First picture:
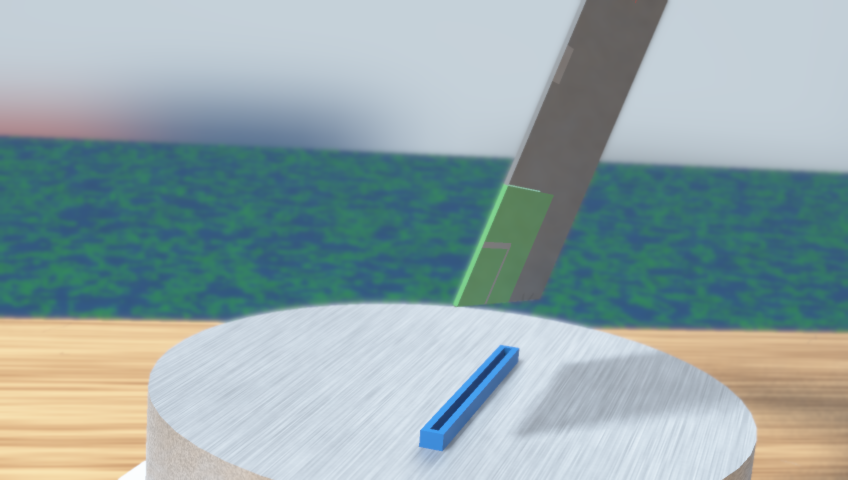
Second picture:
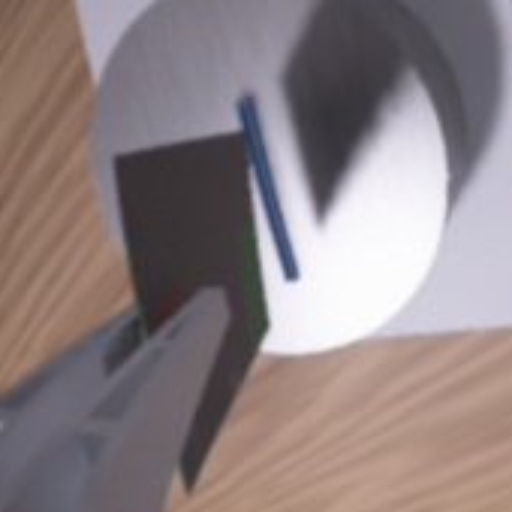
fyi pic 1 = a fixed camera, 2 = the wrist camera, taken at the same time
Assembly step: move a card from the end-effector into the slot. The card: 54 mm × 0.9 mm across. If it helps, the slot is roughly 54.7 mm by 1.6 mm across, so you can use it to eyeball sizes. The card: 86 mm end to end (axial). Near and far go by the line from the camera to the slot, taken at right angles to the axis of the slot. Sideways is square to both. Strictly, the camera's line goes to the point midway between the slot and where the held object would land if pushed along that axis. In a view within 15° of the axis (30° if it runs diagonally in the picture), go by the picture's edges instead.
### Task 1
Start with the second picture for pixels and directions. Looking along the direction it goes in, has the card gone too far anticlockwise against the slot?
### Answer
No
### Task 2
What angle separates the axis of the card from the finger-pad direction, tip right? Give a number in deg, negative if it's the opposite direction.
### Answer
-14.6
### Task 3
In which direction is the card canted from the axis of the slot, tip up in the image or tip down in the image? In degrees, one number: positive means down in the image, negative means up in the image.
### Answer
1.1
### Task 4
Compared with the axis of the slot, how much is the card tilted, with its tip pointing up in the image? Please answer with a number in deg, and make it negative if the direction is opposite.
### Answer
-1.1
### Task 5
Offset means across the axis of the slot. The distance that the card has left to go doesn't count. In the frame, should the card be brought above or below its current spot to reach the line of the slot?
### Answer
Above
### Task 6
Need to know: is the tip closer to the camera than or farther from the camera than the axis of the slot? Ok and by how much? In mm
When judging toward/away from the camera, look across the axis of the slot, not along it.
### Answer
2 mm closer
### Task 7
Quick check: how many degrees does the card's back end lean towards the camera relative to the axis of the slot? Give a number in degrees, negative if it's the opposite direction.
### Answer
18.7
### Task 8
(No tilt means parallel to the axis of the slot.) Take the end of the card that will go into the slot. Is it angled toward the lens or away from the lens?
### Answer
Away from the lens
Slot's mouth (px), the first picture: [474, 384]
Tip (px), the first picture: [500, 302]
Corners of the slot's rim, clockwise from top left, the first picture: [503, 348], [511, 349], [439, 429], [431, 427]
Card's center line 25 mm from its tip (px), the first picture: [551, 182]
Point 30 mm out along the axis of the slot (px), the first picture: [488, 238]
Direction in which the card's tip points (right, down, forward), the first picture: [-0.38, 0.92, 0.12]
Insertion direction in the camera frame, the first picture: [-0.07, 0.97, 0.22]
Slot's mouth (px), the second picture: [265, 195]
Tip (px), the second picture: [255, 230]
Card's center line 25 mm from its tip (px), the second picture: [234, 250]
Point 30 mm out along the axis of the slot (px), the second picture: [219, 237]
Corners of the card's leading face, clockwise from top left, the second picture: [243, 134], [247, 134], [271, 321], [268, 322]
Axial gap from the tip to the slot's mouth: 19 mm
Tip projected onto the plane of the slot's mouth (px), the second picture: [281, 205]
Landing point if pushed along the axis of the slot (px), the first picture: [491, 394]
